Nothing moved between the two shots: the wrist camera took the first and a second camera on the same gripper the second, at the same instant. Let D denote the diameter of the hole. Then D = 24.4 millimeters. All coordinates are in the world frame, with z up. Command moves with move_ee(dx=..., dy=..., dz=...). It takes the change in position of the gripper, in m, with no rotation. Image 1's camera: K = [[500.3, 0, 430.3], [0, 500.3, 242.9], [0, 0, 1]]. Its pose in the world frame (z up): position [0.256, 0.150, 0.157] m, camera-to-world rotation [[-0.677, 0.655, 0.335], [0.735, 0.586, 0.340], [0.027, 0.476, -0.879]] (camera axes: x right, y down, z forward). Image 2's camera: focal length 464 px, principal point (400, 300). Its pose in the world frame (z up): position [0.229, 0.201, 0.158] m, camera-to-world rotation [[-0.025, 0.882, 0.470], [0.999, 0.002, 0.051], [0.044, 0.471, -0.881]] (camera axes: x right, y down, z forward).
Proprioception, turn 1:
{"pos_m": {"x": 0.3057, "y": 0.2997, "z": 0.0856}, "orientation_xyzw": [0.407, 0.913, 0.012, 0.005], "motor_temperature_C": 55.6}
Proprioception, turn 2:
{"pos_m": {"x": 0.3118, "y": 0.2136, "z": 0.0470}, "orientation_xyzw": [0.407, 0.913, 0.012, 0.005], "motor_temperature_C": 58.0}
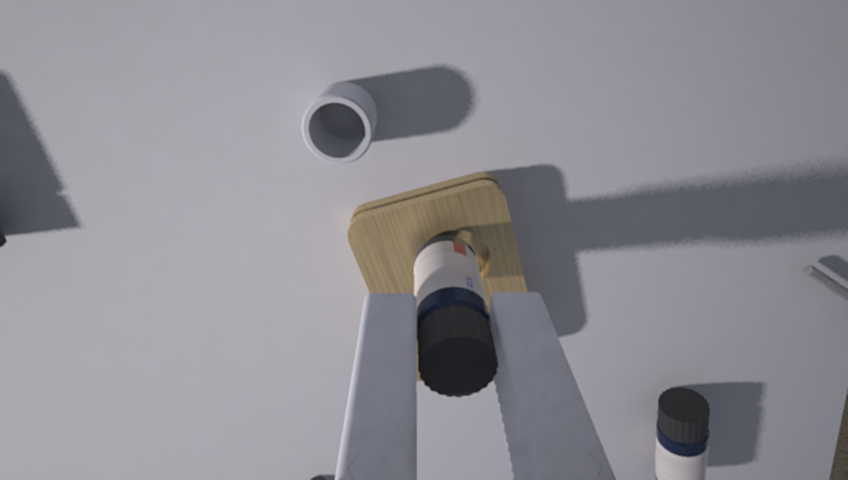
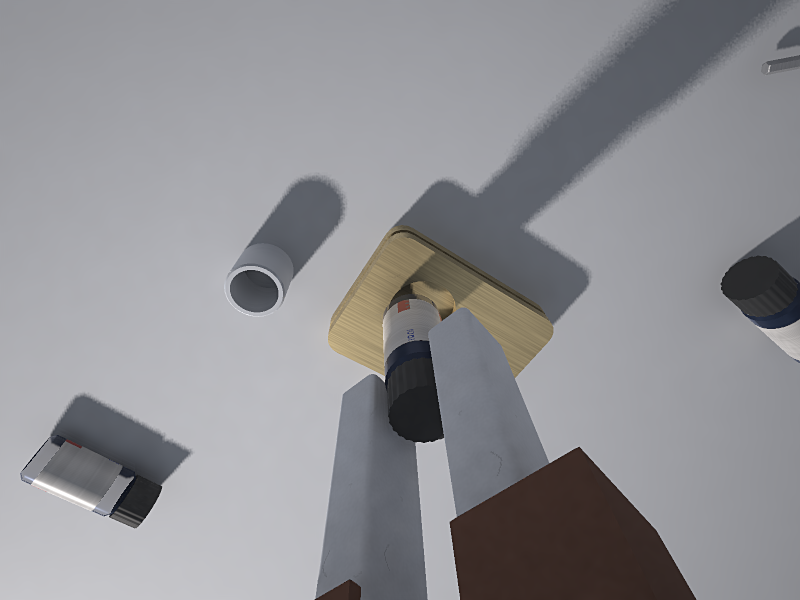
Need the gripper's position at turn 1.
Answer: {"x": 0.3057, "y": 0.2997, "z": 0.0856}
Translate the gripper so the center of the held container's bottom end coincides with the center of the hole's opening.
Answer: move_ee(dx=-0.0005, dy=0.0042, dz=-0.0028)
